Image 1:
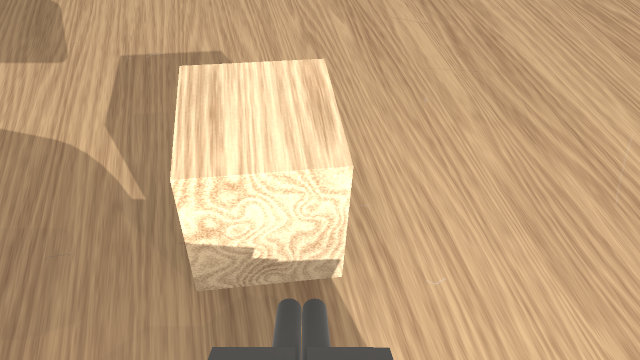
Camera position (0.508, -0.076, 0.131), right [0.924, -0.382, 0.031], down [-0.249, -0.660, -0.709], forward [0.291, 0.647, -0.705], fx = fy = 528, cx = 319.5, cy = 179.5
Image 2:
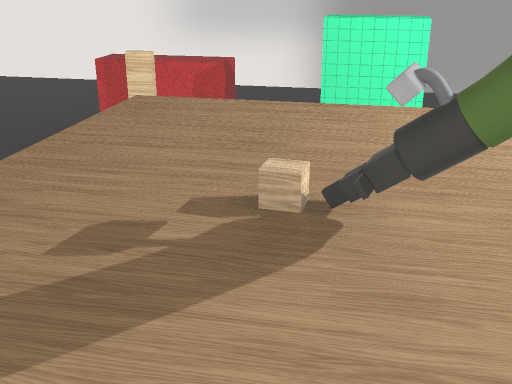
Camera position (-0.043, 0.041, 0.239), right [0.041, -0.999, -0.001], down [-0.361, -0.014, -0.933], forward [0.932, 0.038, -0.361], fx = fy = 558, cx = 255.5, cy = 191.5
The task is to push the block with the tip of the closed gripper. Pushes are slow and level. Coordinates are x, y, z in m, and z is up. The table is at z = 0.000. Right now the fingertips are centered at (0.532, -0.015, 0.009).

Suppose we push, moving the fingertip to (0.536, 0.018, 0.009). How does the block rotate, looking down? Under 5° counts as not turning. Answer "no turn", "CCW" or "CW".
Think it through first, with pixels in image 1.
The push goes from (301, 341) to (273, 242).
In image 1, it goes mostly up.
The center of mass is at (261, 172). Projected to the push's height, it's at (263, 204).
The push's line passes through the center of mass.
Pushing up, through the center of mass, slides it with almost no turn.
Answer: no turn

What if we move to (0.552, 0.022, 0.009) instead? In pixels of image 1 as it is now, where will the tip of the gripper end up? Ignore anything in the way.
(320, 216)

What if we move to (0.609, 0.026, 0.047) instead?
(495, 69)
